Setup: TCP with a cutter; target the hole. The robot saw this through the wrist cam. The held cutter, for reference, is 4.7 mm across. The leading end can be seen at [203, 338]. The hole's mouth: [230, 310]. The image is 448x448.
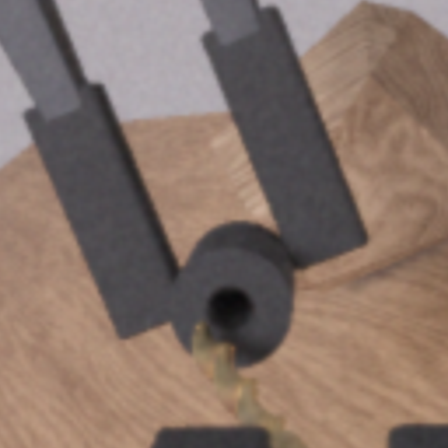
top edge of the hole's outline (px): [230, 289]
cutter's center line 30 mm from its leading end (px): [262, 424]
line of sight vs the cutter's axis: 21°
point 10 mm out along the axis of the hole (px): [224, 328]
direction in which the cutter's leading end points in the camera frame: [-0.22, -0.30, 0.93]
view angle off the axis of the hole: 13°

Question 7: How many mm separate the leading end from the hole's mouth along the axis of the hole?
Can't tell exactly from nearly end-on: roughly 0 to 16 mm. A look from the side would settle it.
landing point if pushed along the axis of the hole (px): [206, 328]

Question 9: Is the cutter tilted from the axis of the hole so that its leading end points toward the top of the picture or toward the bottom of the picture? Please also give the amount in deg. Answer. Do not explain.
up, 3°

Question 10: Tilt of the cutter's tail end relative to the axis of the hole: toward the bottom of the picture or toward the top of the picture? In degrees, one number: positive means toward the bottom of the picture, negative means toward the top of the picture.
3

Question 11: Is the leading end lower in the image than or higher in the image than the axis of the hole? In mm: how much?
lower, 2.4 mm

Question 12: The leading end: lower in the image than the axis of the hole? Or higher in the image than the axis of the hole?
lower

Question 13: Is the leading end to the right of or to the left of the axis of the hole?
left

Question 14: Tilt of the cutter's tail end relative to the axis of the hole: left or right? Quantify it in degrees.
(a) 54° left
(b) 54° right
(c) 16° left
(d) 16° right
d

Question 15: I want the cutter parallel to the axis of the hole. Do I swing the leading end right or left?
right
